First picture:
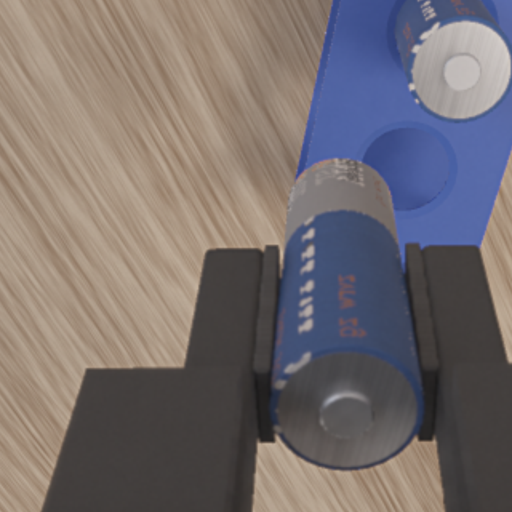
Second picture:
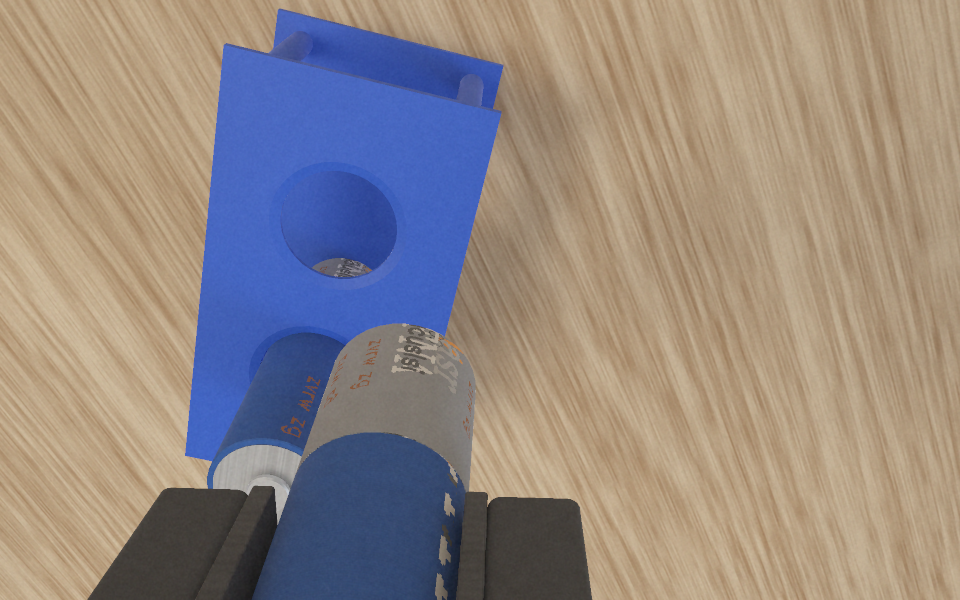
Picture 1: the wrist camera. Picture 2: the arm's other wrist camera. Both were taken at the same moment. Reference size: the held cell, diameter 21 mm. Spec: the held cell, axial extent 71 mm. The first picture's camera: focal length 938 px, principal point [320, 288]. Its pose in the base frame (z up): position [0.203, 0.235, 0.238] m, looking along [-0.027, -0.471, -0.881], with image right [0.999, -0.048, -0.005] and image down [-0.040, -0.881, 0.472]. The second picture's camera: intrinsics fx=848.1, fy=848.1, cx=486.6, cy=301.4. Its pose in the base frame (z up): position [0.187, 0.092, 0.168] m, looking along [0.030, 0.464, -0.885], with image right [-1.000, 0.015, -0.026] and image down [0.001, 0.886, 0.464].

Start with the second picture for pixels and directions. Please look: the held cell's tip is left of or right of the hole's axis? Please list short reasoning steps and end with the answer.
Leading end at [404, 385], hole at [338, 228]
Gap along the axis ≈ 39.3 mm
Pushed straight in, it lands at [427, 269]
Its miss has a component of 98.0 px right
Scale that way ≈ 5.47 px/mm
Offset = 98.0 / 5.47 = 17.9 mm
Answer: right
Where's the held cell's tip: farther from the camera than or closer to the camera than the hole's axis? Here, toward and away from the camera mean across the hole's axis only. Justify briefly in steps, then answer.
The second picture: leading end at [404, 385], hole at [338, 228]
The first picture: leading end at [339, 206], hole at [405, 171]
Let g be the gap along the axis, d the offset away from the second picture's camera, and s the offset to the right in the second picture
s ≈ 17.9 mm
In the second picture it looks 16.6 mm out along the axis: 0.43 g + 0.9 d - 0.12 s = 16.6
In the first picture it looks 4.1 mm out along the axis: 0.37 g - 0.79 d - 0.48 s = 4.1
Solving: g = 39.0 mm, d = 2.2 mm
Answer: farther
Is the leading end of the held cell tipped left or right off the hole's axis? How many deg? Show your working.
Leading end at [404, 385]
30 mm back along its center line: [374, 529]
If it were straight, that would be at [374, 529]
The difference has a component of 0.0 px right
At about 8.72 px/mm, that's 0.0 / 8.72 = 0.0 mm
Its tail end leans asin(0.0 / 30) = 0° that way
Answer: 0 deg
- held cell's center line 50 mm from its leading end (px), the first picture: [344, 335]
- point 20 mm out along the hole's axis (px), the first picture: [411, 203]
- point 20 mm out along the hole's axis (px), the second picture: [315, 276]
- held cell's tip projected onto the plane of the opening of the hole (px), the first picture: [337, 141]
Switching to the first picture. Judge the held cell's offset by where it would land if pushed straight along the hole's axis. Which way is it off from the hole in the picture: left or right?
Left
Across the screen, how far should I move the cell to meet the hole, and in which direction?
15.2 mm to the right
